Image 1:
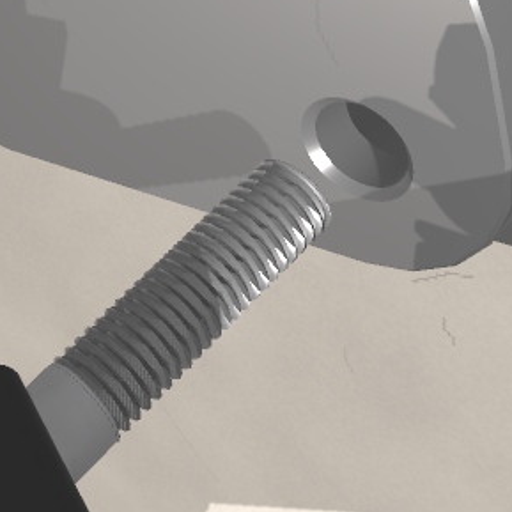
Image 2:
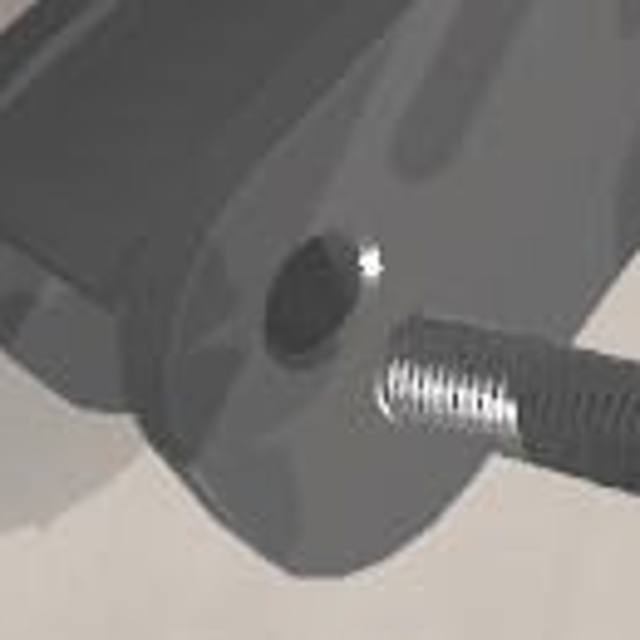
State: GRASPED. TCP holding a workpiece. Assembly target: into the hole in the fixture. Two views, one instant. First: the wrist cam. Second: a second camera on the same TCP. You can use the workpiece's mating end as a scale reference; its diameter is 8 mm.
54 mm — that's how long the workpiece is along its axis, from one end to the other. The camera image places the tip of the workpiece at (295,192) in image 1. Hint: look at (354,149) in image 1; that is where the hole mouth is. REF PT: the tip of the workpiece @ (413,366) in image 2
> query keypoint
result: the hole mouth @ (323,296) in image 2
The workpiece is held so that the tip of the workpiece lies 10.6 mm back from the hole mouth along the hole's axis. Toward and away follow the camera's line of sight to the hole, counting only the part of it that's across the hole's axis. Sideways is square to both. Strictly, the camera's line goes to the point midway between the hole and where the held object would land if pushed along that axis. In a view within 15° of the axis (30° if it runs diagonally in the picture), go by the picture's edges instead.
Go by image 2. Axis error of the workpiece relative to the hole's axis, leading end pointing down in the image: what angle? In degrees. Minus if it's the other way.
+9

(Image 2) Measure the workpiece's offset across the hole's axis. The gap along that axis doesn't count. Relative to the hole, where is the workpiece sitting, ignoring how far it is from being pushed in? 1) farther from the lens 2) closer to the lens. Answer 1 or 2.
1

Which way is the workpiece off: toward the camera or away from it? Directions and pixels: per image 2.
Away from the camera, 1.4 mm.
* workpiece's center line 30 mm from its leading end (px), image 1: (69,415)
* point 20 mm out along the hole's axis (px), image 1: (234,260)
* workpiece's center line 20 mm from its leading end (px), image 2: (605,418)
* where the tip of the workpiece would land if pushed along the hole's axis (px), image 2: (326,314)
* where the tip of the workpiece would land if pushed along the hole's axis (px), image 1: (357,136)

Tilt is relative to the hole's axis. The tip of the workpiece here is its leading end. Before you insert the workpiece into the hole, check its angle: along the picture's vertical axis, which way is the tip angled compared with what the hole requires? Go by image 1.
Up

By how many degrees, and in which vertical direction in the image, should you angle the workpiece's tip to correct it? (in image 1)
2° down
